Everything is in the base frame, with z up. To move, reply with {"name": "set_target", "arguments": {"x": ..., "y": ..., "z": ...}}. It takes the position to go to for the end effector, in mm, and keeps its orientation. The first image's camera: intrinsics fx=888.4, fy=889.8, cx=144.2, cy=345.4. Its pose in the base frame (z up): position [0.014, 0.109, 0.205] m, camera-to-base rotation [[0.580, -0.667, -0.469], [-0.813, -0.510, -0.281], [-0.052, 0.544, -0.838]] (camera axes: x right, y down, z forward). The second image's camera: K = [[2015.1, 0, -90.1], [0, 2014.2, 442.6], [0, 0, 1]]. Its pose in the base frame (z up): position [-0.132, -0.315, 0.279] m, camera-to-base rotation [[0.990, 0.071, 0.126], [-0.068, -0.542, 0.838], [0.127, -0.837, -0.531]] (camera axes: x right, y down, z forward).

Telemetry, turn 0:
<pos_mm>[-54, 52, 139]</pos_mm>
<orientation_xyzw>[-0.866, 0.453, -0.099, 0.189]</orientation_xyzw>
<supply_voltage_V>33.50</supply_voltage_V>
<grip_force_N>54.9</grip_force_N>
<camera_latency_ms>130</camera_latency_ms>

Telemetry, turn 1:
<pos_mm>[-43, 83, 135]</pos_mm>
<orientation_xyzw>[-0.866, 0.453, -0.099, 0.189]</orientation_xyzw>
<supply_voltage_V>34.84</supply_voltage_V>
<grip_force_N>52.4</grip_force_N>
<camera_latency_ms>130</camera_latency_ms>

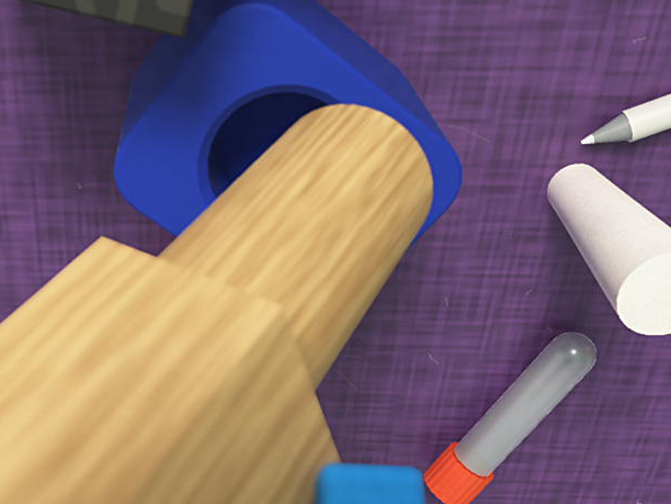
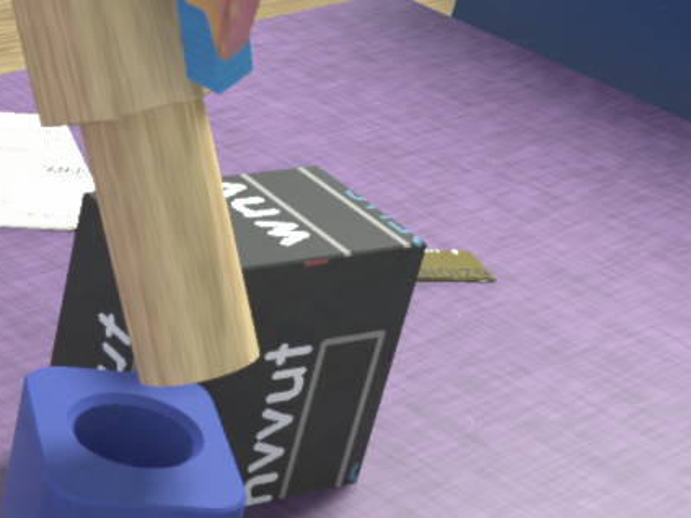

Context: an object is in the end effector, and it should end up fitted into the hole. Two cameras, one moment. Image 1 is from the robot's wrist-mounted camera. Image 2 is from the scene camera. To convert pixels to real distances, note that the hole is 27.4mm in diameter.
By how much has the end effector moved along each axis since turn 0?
[11, 31, -4]
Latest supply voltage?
34.84 V
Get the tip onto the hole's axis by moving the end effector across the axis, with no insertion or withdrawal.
{"name": "set_target", "arguments": {"x": -53, "y": 87, "z": 135}}
